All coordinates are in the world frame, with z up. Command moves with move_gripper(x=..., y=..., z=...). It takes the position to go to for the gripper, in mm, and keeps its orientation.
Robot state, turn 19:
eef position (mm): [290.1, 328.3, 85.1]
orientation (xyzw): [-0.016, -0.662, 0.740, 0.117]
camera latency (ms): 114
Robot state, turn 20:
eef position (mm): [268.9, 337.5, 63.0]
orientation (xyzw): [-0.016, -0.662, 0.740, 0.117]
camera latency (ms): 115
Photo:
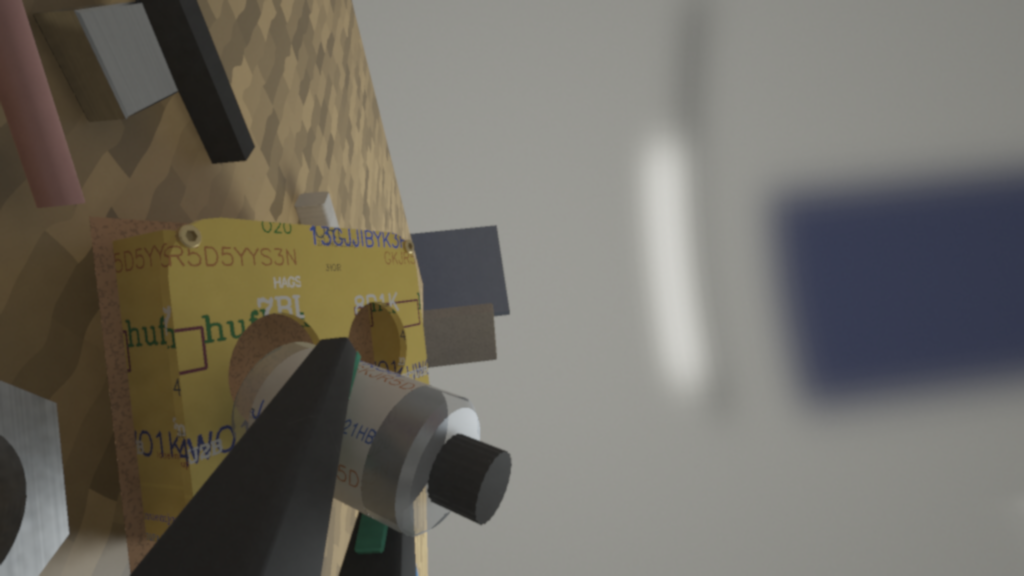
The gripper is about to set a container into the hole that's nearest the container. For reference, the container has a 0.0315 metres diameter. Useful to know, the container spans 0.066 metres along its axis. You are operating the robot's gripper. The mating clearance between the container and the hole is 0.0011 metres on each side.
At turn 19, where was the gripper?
[290.1, 328.3, 85.1]
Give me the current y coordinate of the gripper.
337.5
